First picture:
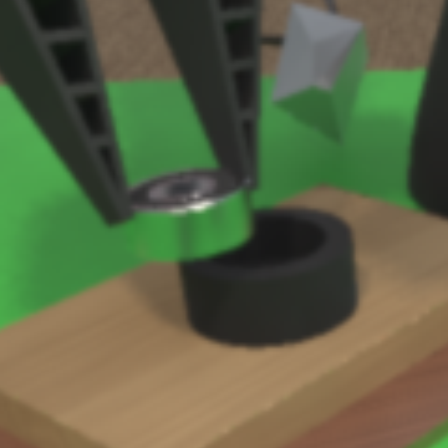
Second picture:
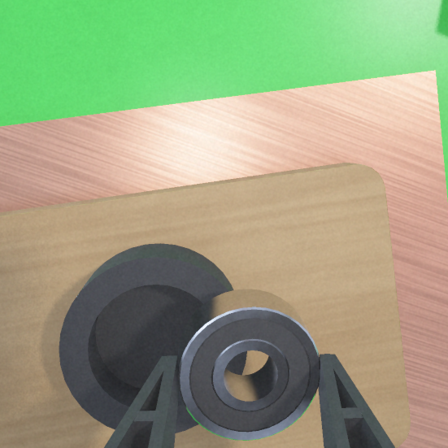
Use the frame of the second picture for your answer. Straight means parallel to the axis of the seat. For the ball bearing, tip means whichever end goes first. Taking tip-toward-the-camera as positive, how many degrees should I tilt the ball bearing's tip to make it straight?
-4 degrees
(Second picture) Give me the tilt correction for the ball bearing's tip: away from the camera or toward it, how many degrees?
Away from the camera, 4°
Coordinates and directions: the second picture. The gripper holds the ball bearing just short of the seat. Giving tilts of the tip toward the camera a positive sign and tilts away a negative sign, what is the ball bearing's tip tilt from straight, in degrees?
+4°
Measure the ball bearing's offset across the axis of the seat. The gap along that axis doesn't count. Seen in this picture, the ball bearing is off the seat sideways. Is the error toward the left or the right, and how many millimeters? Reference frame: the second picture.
Toward the right, 16.8 mm
